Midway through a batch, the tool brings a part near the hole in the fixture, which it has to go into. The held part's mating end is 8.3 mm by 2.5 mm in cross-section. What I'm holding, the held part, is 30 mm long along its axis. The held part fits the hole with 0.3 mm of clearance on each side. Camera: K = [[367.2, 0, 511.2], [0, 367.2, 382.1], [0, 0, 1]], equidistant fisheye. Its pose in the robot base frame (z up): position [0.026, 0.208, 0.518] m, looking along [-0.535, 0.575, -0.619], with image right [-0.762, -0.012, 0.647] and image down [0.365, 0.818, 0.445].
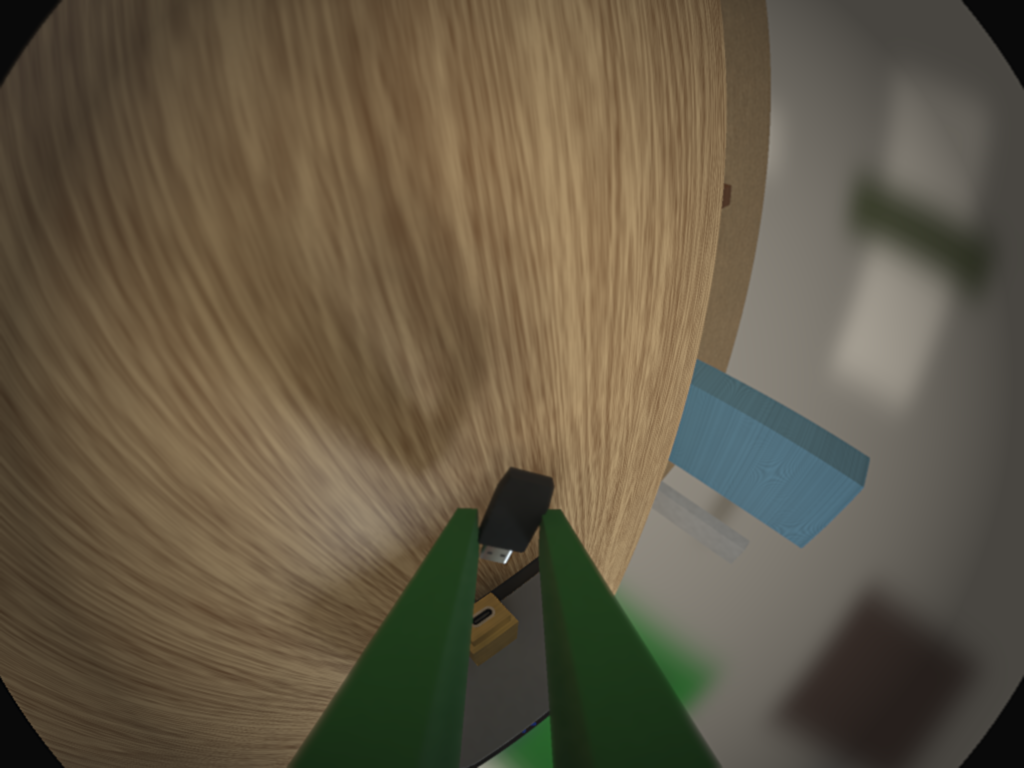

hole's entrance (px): (482, 616)
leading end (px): (492, 558)
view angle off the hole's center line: 19°
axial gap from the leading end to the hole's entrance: 38.6 mm
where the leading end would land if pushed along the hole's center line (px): (495, 605)
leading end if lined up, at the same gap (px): (474, 573)
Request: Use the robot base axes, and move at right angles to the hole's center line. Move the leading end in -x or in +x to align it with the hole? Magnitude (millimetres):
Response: 6.7 mm +x
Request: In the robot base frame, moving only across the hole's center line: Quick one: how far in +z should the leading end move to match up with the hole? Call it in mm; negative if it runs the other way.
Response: 0.6
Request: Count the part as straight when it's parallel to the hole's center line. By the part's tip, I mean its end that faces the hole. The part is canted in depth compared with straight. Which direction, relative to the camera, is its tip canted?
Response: Toward the camera
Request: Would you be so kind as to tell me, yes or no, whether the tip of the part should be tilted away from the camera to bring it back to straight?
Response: Yes
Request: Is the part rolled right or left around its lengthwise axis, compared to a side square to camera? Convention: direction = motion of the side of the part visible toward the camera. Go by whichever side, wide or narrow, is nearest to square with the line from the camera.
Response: right
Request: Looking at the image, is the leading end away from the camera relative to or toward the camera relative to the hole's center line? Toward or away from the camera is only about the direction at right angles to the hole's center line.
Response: away
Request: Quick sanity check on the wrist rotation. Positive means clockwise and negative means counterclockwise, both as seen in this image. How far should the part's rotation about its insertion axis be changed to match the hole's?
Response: -41°
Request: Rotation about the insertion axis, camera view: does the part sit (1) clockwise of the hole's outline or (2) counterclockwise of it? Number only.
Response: 1
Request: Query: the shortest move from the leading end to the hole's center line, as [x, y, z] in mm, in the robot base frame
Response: [6.7, 0.0, 0.6]
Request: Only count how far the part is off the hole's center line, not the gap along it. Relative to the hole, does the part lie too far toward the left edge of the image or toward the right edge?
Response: It lies too far toward the right edge.
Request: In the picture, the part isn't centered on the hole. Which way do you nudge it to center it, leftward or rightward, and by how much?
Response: Leftward, 5.4 mm
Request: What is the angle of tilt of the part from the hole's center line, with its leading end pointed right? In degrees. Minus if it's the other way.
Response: -21
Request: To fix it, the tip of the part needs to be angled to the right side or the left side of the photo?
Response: It needs to be angled to the right side.
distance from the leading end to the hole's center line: 6.8 mm
